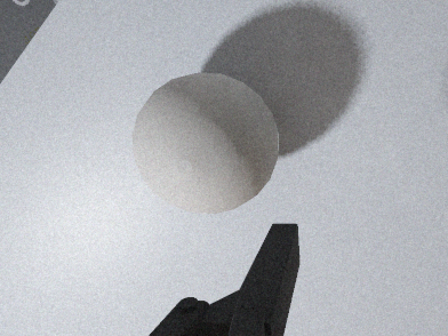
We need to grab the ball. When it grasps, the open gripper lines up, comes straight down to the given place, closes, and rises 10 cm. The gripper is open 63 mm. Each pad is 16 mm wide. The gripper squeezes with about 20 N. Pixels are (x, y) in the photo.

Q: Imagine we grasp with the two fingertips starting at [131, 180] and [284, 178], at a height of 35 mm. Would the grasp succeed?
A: Yes
